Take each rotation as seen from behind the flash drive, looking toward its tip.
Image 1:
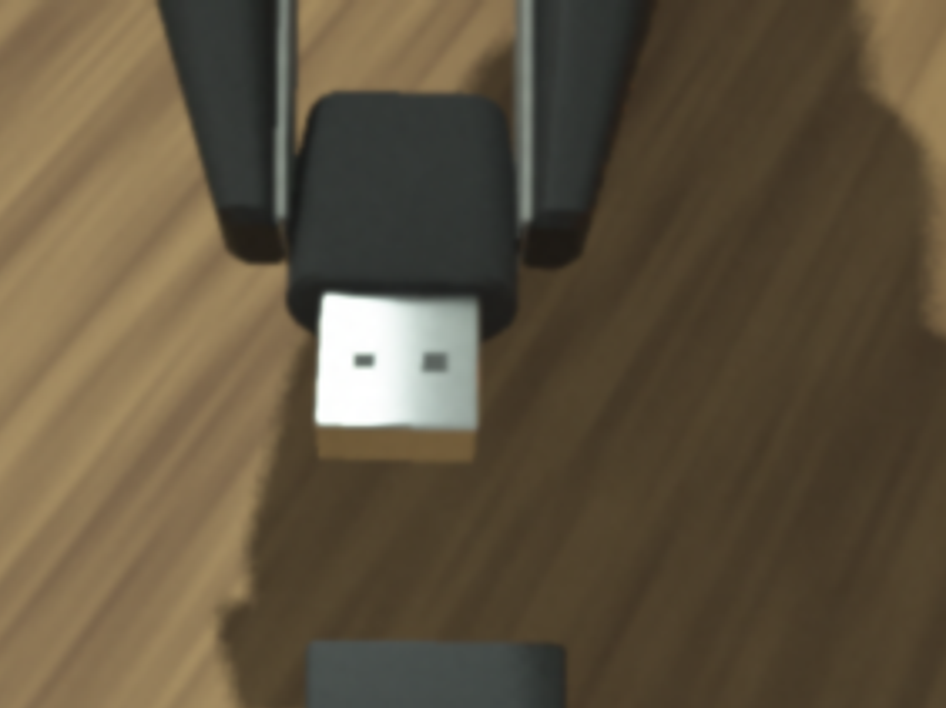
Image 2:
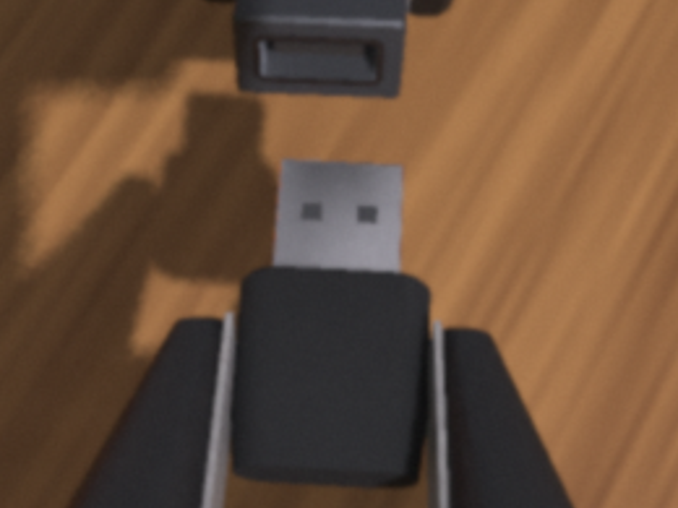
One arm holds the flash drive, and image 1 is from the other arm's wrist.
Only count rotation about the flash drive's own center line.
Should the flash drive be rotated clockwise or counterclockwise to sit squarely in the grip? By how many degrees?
0°
